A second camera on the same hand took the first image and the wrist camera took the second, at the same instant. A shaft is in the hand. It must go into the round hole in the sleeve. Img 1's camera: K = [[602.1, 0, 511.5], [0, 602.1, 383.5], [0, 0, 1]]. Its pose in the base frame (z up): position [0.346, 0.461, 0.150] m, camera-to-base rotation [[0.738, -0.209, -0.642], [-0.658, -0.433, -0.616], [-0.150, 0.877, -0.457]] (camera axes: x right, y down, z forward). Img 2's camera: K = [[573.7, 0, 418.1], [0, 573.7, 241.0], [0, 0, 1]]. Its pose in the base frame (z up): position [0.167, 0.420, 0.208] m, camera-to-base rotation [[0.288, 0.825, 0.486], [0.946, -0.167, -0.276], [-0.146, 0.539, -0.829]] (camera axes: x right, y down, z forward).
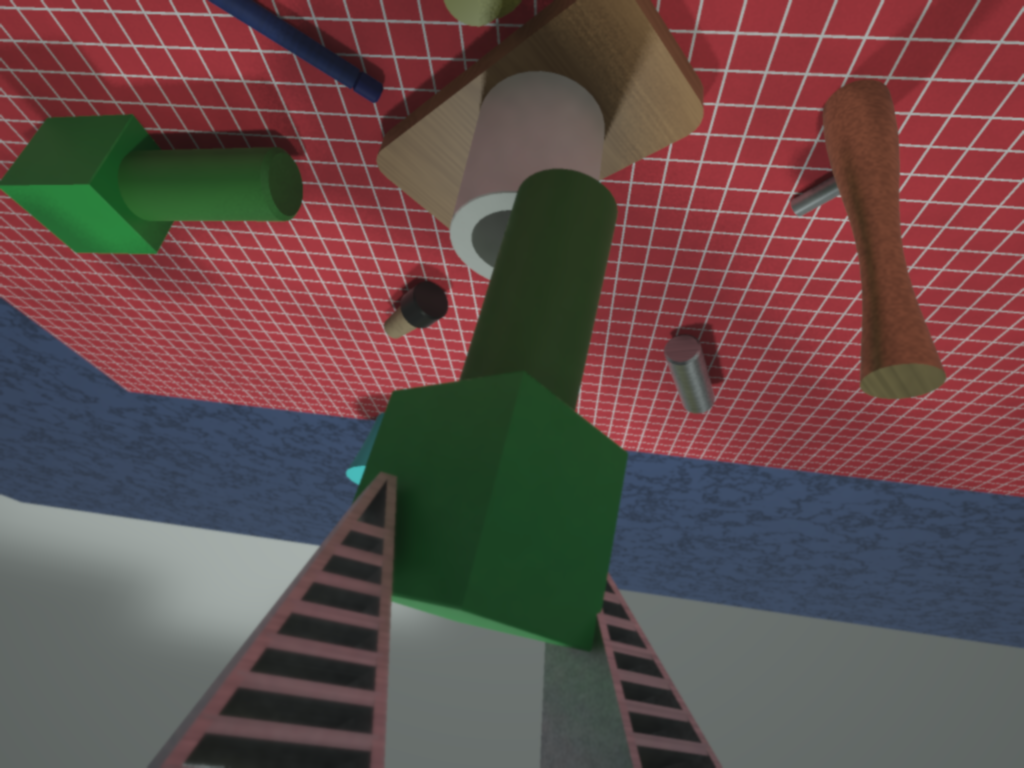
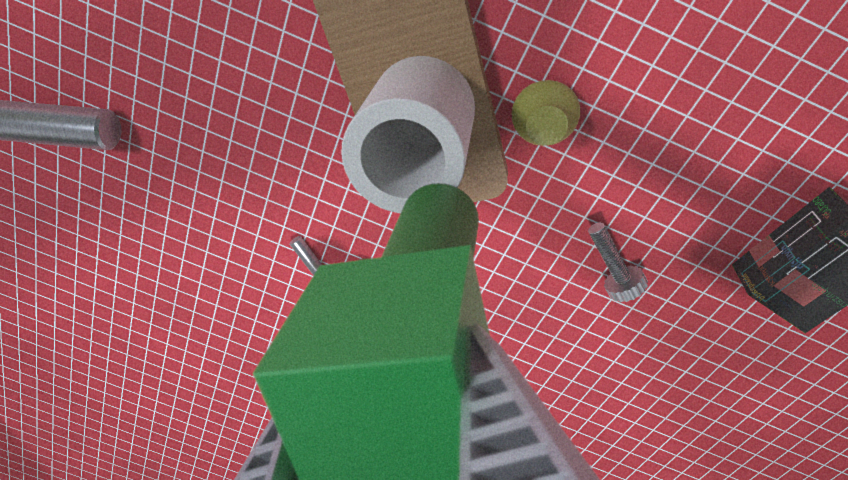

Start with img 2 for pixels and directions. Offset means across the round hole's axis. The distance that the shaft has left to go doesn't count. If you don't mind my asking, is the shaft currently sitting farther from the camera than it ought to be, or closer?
farther
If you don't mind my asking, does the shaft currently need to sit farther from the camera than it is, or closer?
closer
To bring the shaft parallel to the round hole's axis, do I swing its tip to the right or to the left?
Left
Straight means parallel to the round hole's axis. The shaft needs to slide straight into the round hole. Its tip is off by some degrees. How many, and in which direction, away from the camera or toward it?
6 degrees, away from the camera.
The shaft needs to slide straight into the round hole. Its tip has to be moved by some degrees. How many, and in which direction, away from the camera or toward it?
6 degrees, toward the camera.
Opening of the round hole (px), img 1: (519, 245)
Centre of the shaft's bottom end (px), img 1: (567, 202)
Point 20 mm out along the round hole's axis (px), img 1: (509, 298)
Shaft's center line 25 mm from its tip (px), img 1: (548, 276)
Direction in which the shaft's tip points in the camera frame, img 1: [0.24, -0.88, 0.41]
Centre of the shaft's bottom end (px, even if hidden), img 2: (440, 217)
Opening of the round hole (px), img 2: (402, 160)
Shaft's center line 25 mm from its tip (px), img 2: (431, 249)
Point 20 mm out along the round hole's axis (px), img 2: (391, 186)
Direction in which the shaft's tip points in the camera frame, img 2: [0.15, -0.45, 0.88]
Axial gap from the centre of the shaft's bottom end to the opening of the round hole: 1.4 mm
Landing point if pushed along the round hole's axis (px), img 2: (441, 215)
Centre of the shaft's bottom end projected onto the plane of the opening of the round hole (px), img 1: (568, 198)
